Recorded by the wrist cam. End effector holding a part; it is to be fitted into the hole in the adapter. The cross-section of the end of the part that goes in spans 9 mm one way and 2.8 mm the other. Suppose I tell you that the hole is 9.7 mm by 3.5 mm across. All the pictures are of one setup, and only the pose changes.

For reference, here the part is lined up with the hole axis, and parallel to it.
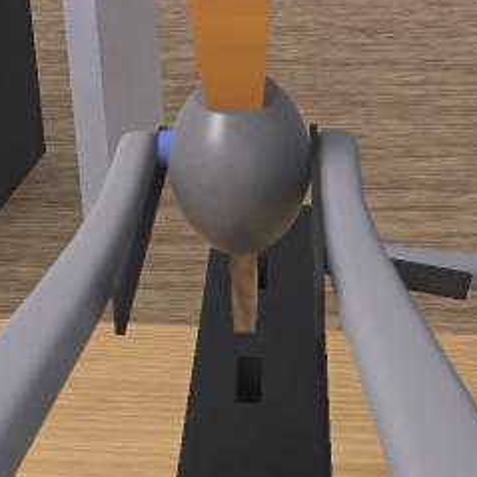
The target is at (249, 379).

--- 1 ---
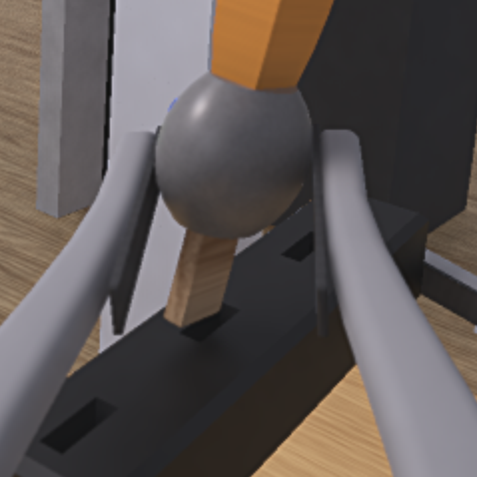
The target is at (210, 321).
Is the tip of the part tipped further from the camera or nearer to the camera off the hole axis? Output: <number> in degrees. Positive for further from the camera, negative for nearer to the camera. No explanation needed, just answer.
-7.5
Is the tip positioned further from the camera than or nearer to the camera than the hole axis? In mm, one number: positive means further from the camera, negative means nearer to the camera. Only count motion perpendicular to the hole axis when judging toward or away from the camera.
-3.6
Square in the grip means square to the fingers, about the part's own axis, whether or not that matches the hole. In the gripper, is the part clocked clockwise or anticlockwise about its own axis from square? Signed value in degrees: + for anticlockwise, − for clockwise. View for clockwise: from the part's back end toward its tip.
-29.5
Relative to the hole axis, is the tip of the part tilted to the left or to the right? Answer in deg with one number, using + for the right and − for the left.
-11.9

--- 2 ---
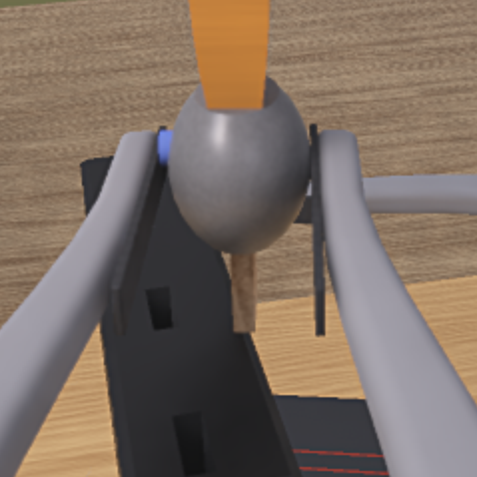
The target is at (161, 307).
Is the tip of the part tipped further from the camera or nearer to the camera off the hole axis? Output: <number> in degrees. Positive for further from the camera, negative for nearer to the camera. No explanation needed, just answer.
0.0
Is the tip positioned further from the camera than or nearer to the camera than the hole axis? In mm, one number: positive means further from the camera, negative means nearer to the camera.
-2.6
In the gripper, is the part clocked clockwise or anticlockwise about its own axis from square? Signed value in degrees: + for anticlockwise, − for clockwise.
0.0
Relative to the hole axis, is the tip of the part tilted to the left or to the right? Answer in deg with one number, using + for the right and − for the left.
0.0

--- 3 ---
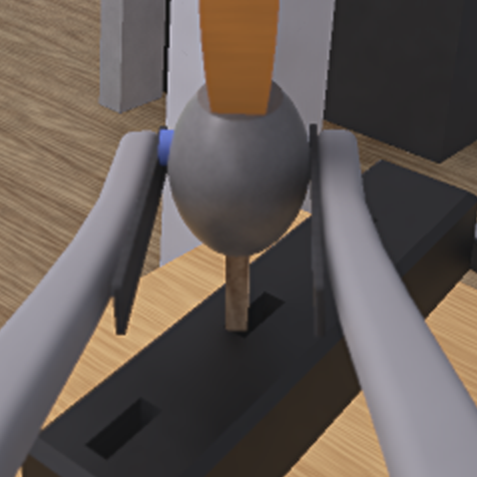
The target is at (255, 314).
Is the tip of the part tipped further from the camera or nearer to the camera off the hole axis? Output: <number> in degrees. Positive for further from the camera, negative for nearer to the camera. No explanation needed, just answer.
-0.6
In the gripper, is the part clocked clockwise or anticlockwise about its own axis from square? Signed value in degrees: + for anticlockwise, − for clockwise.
-0.1
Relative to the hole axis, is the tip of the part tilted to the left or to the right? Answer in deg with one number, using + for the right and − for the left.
1.2

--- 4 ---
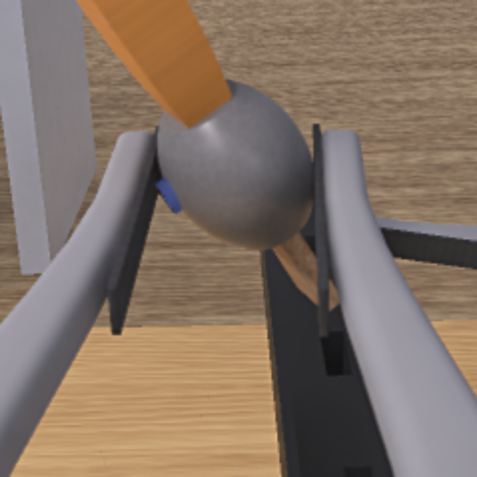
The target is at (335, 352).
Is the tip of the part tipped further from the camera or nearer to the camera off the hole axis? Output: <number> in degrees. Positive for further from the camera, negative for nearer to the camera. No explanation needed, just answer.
3.7
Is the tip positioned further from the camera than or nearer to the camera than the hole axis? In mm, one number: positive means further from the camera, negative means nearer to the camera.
-2.3
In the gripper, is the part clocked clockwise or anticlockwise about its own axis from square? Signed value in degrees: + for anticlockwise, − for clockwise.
27.6
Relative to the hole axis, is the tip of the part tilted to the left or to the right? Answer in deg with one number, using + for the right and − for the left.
27.4

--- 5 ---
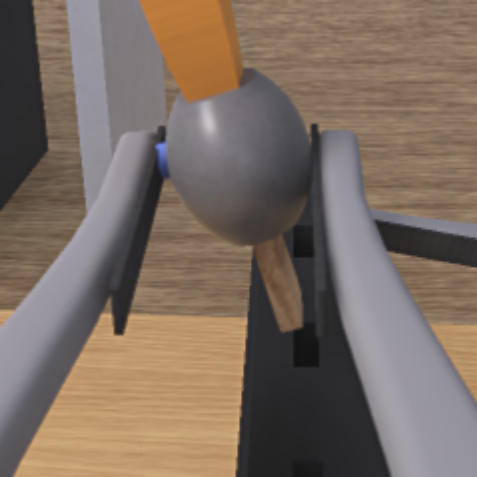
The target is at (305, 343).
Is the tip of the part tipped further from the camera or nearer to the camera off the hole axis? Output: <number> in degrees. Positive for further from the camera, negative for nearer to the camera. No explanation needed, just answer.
-8.3
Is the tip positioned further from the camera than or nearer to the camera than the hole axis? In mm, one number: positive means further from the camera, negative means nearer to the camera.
-3.5
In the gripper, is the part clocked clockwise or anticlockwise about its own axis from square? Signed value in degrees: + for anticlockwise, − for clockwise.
0.1
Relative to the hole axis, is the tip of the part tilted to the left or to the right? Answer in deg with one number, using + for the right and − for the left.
15.8

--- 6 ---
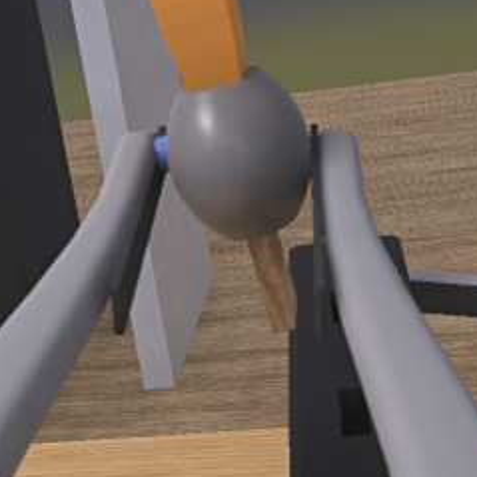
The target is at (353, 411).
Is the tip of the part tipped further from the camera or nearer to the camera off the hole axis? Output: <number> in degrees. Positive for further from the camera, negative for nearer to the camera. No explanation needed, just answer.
-6.6
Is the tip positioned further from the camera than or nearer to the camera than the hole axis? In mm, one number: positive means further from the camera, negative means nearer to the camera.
6.4
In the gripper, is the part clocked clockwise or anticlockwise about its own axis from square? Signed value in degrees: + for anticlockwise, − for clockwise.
-1.5
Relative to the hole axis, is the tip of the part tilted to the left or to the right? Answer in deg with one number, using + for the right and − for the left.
6.6
